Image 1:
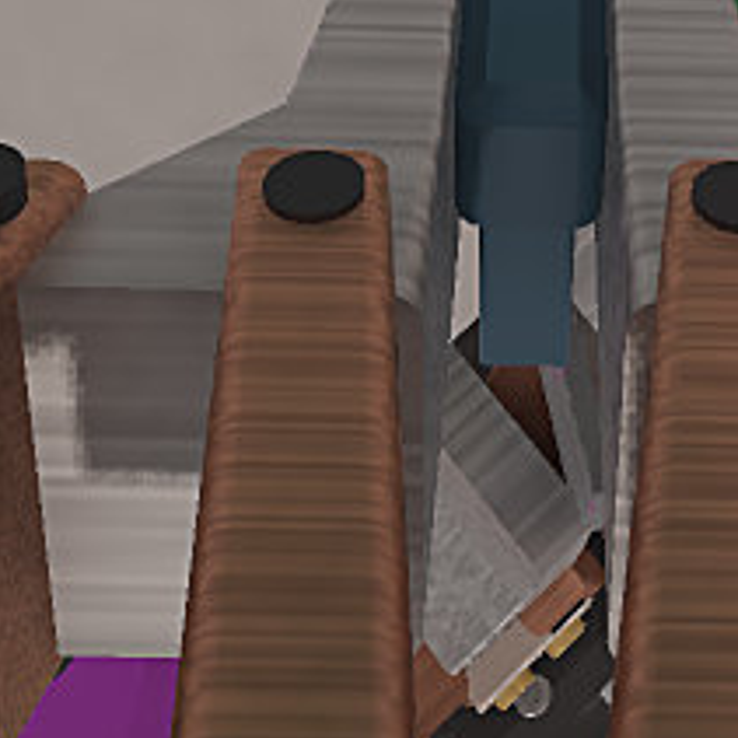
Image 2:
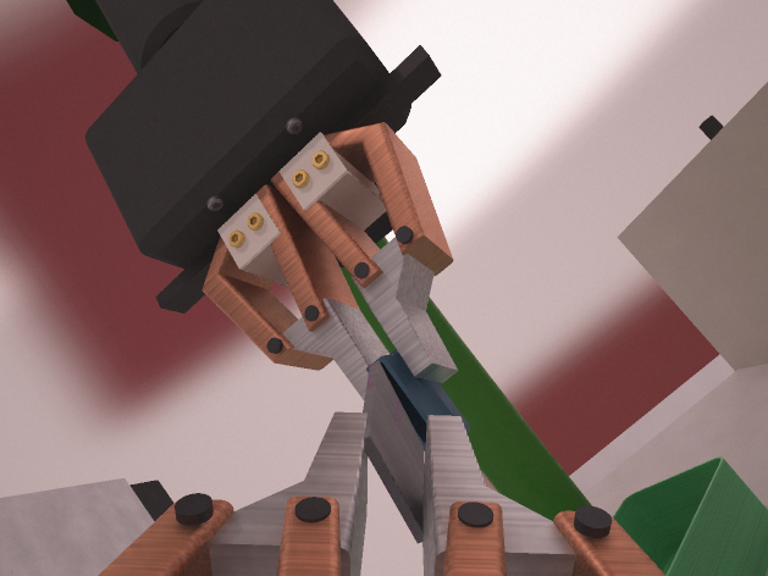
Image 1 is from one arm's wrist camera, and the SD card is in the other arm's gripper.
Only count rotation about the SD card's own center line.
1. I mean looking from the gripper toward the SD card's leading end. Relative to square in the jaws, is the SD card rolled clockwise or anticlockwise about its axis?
Anticlockwise
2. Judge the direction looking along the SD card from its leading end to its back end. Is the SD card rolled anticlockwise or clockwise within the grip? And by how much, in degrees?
Clockwise, 26.8 degrees
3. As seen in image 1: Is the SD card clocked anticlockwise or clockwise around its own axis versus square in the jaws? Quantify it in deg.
Clockwise, 26.8 degrees
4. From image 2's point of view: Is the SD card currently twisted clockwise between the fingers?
No
